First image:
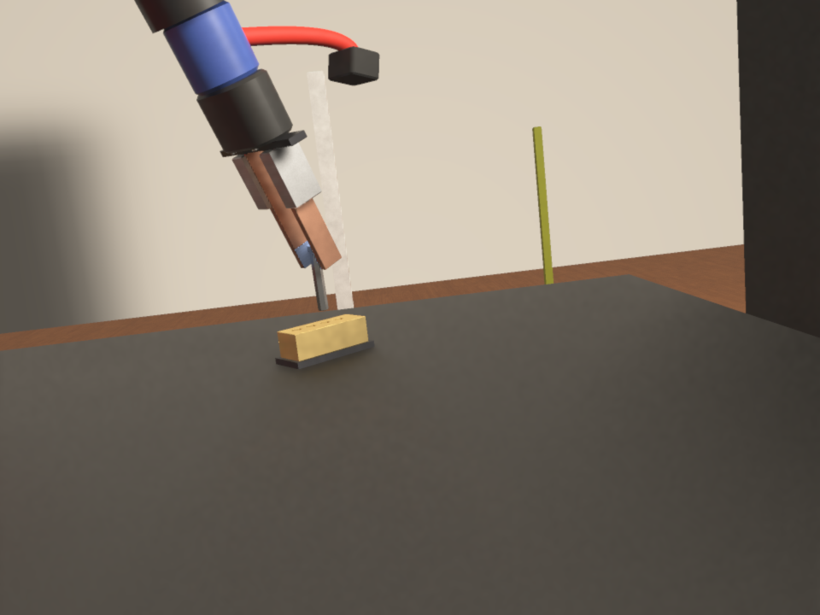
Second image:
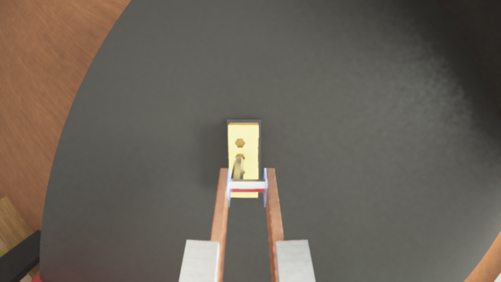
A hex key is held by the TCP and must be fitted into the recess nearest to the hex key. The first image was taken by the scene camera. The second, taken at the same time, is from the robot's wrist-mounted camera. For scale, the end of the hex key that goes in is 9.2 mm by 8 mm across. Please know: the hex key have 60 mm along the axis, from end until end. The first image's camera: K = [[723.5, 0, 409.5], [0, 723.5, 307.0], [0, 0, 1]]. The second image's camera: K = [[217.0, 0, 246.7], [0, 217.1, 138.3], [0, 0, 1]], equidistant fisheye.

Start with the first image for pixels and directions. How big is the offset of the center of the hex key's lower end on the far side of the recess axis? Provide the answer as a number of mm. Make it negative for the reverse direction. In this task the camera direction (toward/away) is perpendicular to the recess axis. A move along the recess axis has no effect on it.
0.4

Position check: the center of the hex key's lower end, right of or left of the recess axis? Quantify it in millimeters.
0.7 mm right

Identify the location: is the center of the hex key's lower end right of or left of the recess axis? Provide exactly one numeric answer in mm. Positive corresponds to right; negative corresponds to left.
0.7
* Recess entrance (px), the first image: (324, 322)
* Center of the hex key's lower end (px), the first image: (323, 309)
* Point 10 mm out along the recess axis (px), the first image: (322, 311)
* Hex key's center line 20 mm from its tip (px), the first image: (320, 287)
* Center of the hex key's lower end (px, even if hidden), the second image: (239, 160)
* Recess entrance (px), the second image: (239, 158)
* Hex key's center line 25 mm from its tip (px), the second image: (238, 170)
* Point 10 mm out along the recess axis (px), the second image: (239, 161)
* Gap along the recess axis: 11.0 mm
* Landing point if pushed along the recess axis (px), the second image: (239, 157)
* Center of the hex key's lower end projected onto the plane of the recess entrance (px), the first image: (325, 322)
